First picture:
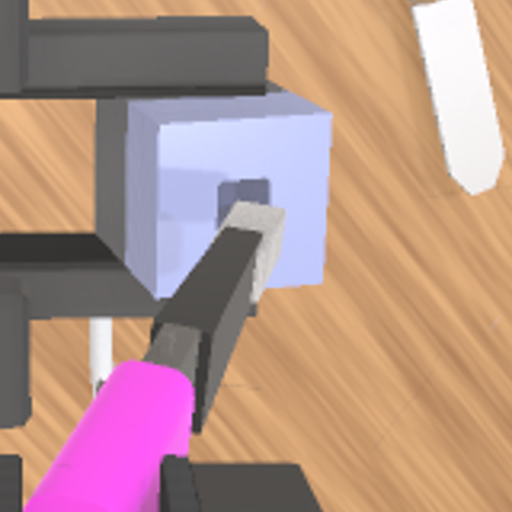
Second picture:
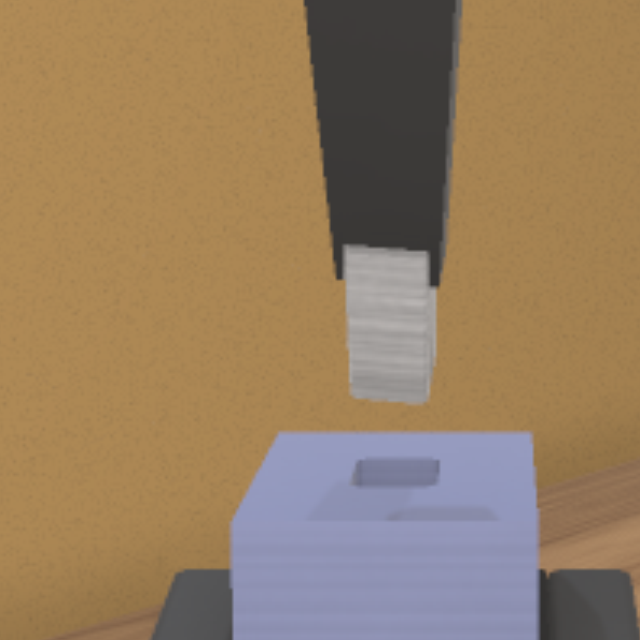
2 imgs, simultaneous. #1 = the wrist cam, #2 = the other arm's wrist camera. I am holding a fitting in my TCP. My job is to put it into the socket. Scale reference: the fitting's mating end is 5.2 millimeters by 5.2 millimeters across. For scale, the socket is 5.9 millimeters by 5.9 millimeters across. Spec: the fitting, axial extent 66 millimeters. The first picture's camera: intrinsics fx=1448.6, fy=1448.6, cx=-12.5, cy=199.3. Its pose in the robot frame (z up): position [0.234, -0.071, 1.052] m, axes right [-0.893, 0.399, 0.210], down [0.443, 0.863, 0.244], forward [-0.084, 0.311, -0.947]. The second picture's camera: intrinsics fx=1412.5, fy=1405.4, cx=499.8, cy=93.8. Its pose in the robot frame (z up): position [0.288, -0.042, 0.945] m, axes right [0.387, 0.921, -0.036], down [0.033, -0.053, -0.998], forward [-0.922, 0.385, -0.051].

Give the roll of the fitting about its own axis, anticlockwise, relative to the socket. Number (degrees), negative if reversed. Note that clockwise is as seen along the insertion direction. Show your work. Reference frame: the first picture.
Across its tip, its midline runs from [232, 223] to [284, 232]
Matched to the socket, that would run from [232, 225] to [284, 230]
So it's rolled about 5° clockwise
Final answer: -5
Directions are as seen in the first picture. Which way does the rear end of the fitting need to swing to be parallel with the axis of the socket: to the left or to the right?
right
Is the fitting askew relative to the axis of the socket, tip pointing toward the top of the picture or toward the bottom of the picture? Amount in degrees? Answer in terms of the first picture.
up, 2°
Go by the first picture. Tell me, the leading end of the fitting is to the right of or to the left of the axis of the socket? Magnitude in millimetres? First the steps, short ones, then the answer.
Tip at [258, 227], socket at [243, 206]
Gap along the axis ≈ 7.2 mm
Pushed straight in, it lands at [232, 207]
Its miss has a component of 11.3 px to the left
Scale that way ≈ 8.99 px/mm
Offset = 11.3 / 8.99 = 1.3 mm
Final answer: left, 1.3 mm
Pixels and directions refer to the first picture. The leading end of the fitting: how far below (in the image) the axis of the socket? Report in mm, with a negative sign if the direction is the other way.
0.0
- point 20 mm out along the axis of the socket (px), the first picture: [324, 267]
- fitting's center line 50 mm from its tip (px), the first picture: [134, 456]
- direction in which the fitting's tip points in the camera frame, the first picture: [0.34, -0.30, 0.89]
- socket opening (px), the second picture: [396, 472]
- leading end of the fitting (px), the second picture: [394, 374]
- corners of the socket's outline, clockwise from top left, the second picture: [357, 458], [440, 458], [437, 486], [348, 486]
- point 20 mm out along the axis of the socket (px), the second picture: [394, 182]
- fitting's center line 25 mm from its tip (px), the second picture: [387, 66]
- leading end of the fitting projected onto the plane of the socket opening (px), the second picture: [394, 478]
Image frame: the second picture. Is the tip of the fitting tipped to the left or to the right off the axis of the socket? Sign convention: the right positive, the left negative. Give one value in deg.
1
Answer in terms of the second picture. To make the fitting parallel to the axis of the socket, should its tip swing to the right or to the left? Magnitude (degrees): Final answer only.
left, 1°
